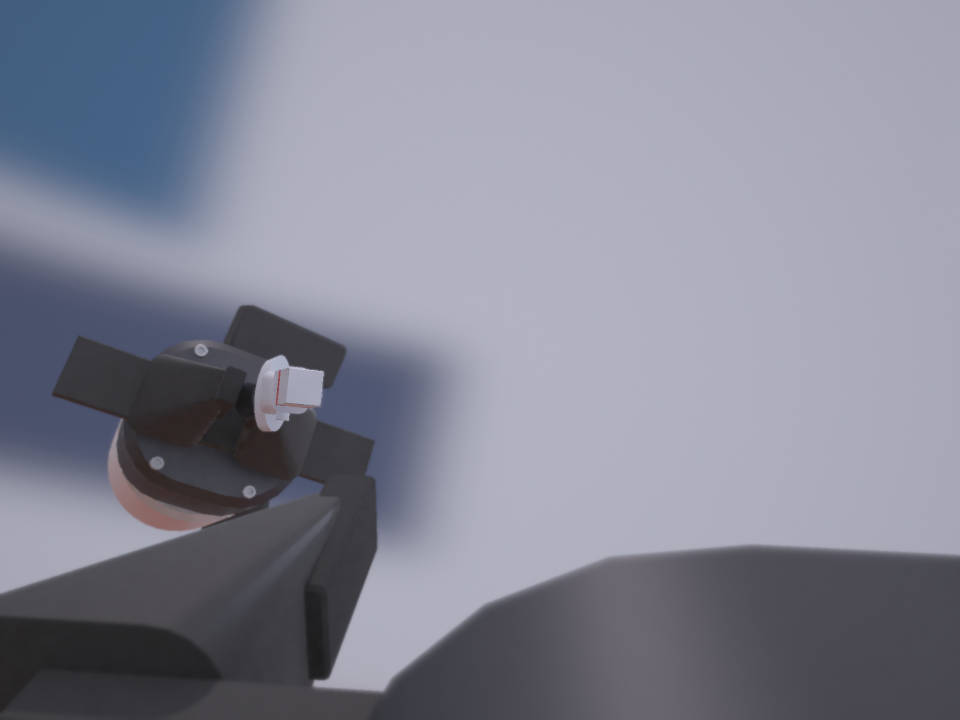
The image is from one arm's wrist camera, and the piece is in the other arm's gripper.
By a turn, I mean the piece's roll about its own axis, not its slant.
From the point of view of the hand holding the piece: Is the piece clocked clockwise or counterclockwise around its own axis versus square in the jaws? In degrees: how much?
Clockwise, 15 degrees

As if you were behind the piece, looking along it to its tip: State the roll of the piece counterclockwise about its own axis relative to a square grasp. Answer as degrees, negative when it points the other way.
-15
